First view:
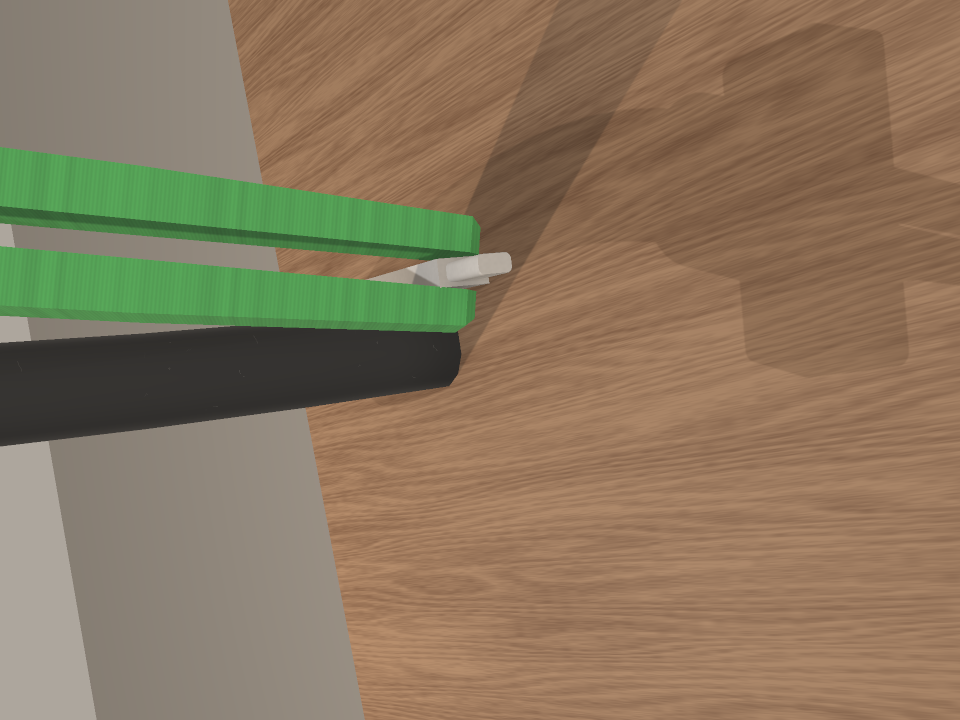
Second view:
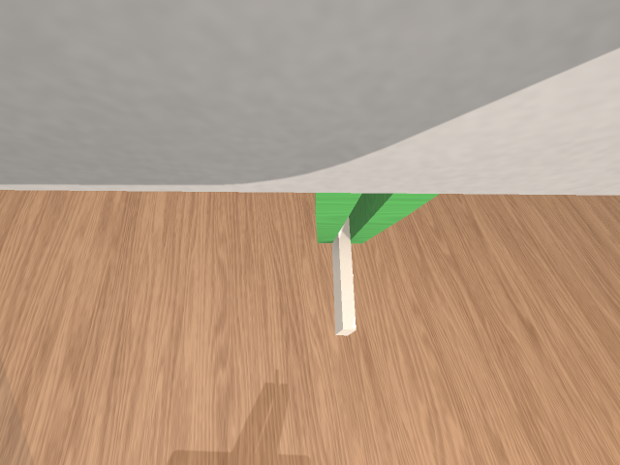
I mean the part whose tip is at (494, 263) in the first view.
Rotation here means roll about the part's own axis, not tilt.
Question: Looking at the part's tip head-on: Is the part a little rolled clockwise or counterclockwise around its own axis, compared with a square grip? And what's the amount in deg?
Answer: 11.9° counterclockwise
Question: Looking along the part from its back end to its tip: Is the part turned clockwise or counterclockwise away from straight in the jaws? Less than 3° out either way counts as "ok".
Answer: clockwise
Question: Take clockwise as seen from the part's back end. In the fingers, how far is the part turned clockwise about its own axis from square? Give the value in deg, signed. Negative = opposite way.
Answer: +11.9
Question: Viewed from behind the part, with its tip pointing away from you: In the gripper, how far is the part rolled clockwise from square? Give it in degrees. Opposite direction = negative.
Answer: +11.9
